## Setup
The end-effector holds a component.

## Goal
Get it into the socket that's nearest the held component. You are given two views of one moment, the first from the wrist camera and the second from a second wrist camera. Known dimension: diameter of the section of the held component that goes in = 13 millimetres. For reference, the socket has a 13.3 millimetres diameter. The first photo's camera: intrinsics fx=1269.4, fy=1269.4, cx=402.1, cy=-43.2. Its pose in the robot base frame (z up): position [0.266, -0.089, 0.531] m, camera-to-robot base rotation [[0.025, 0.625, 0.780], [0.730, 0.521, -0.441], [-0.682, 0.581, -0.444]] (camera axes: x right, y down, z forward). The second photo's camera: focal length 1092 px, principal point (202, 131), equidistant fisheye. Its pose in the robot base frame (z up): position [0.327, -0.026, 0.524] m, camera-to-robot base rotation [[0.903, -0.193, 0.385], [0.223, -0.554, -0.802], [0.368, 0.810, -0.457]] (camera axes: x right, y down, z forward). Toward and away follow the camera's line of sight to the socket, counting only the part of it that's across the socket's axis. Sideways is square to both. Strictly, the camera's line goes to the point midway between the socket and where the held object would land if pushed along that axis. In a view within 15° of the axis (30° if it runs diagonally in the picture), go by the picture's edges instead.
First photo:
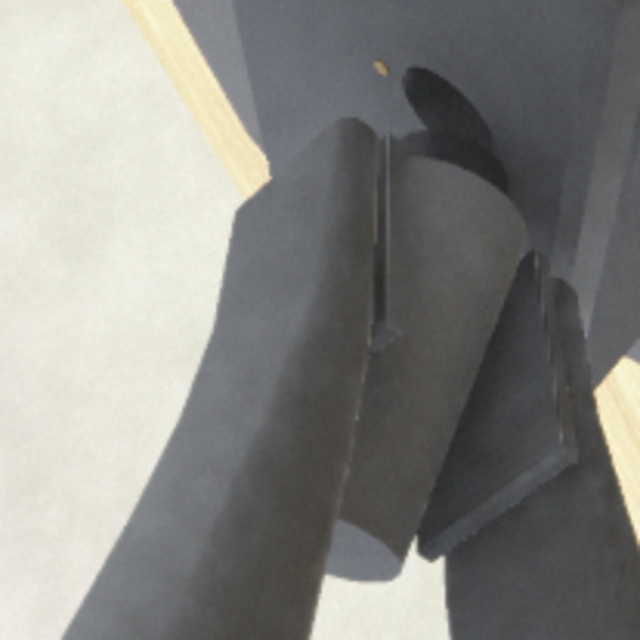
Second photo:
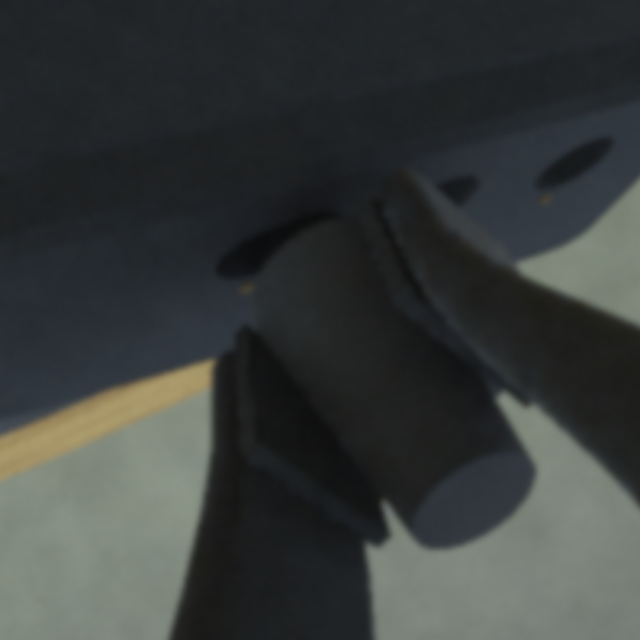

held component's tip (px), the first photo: (449, 167)
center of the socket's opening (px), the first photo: (448, 116)
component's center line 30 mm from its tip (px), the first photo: (362, 433)
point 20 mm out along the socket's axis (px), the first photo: (312, 246)
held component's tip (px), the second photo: (309, 254)
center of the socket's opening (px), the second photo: (266, 251)
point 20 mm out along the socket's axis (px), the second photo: (335, 401)
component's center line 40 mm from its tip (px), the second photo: (474, 502)
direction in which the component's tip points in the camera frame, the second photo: [-0.32, -0.49, 0.81]
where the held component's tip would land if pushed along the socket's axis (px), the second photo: (299, 233)
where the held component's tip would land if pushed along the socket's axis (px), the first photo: (468, 149)
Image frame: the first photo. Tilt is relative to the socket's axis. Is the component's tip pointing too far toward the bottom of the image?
No
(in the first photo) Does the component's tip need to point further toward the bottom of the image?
Yes
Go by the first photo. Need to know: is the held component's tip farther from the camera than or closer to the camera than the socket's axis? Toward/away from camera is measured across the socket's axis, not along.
farther
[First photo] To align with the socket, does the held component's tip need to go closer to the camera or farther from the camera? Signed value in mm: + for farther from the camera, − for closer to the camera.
-2.2
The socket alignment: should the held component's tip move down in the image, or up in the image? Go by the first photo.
up
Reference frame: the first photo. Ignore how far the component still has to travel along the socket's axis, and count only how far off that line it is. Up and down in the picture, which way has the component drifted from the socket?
Down
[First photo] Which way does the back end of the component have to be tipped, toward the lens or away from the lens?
Away from the lens
